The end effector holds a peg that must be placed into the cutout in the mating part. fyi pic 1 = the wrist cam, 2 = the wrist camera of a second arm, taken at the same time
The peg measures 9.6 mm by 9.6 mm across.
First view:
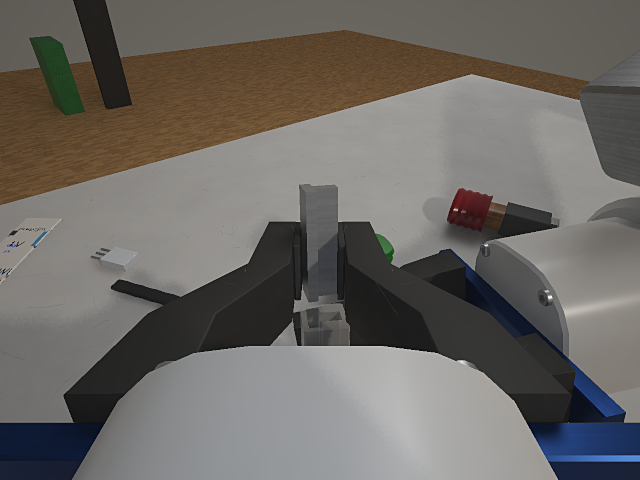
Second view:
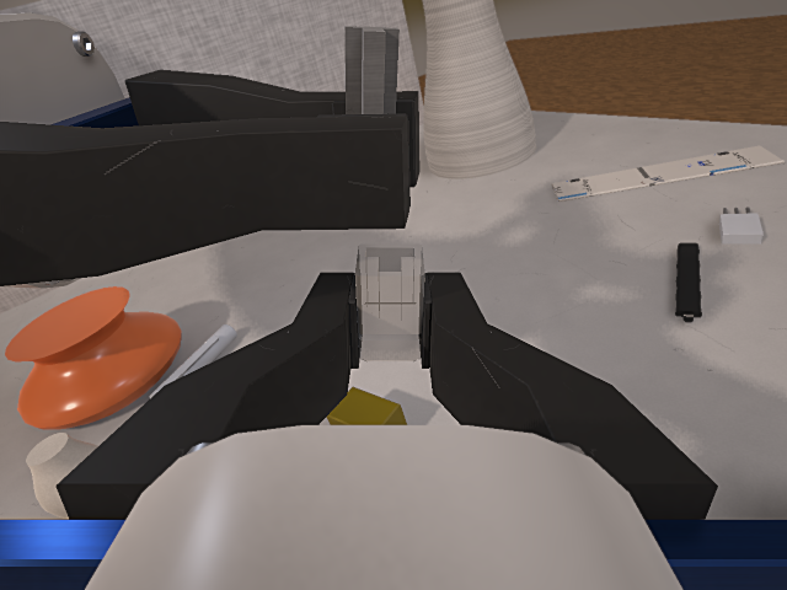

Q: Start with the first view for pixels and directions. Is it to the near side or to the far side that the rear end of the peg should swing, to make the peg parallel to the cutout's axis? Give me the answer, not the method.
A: near side
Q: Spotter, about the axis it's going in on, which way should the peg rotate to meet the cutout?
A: Clockwise
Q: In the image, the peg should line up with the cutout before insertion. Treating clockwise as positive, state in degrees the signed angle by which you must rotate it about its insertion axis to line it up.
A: +6°
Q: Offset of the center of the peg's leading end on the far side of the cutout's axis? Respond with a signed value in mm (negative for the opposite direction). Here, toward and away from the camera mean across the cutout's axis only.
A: -4.4
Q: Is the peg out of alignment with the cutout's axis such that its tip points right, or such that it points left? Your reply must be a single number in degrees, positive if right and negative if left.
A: 0
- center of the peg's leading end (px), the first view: [320, 293]
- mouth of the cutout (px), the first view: [324, 316]
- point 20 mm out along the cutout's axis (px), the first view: [323, 261]
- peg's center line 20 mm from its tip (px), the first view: [319, 231]
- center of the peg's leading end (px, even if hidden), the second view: [369, 207]
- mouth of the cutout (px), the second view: [390, 258]
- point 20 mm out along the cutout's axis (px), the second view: [389, 170]
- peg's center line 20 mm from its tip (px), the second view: [371, 107]
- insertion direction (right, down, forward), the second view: [0.00, 0.84, 0.55]
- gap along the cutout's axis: 11.5 mm
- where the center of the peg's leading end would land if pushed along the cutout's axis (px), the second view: [371, 255]
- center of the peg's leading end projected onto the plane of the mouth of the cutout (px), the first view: [321, 324]
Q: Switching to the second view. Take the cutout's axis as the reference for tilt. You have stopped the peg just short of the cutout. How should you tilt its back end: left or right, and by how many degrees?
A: Left, 3°
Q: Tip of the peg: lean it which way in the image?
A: Right
